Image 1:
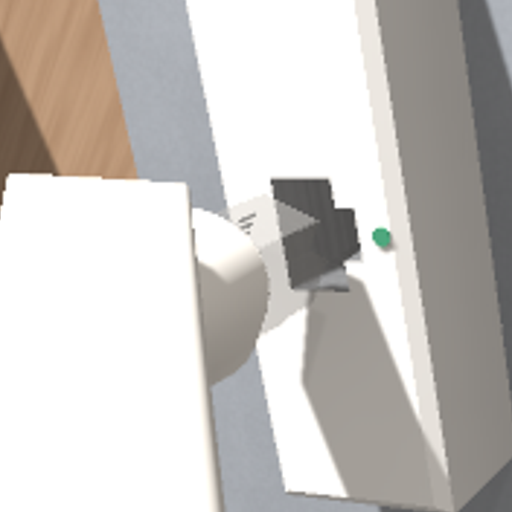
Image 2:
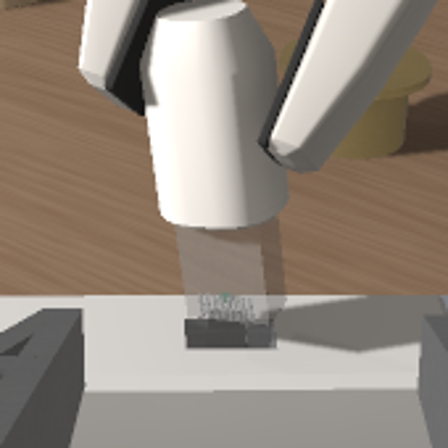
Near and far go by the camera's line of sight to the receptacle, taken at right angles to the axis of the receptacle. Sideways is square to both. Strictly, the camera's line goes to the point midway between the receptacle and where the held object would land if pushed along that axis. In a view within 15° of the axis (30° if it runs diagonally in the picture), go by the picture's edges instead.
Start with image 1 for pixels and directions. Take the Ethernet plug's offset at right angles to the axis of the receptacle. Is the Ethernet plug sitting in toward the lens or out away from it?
out

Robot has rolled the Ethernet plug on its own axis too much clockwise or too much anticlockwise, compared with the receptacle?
clockwise

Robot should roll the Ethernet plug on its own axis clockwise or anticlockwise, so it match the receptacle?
anticlockwise

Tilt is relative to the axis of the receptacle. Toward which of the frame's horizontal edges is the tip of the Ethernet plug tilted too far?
Toward the bottom edge

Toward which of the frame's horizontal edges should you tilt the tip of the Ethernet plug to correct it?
Toward the top edge

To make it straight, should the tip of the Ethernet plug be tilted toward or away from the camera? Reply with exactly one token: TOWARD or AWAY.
TOWARD

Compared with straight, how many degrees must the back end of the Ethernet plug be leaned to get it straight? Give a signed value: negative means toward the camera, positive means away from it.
+9.0°

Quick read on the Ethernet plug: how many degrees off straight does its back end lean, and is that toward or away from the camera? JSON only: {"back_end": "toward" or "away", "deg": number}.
{"back_end": "toward", "deg": 9.0}
